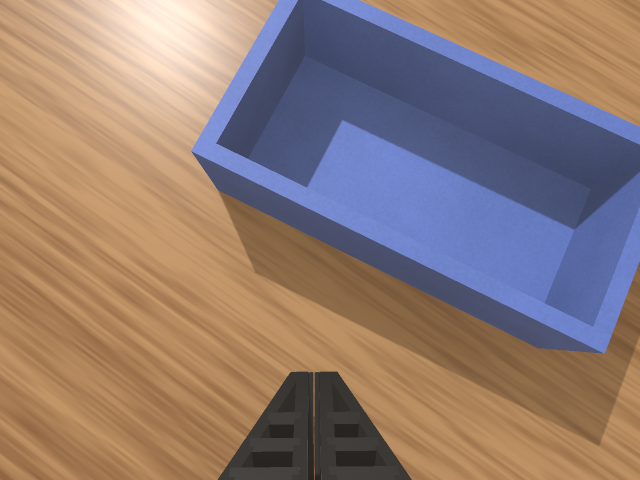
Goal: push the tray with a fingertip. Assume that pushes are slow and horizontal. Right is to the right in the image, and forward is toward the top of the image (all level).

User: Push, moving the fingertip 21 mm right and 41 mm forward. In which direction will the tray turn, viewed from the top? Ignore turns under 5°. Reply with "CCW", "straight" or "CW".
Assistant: straight

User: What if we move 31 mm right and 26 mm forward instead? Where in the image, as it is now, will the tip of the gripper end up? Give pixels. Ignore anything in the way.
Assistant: [440, 275]

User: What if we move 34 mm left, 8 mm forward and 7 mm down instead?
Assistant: [178, 348]

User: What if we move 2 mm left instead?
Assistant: [306, 384]

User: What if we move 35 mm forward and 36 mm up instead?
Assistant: [314, 200]
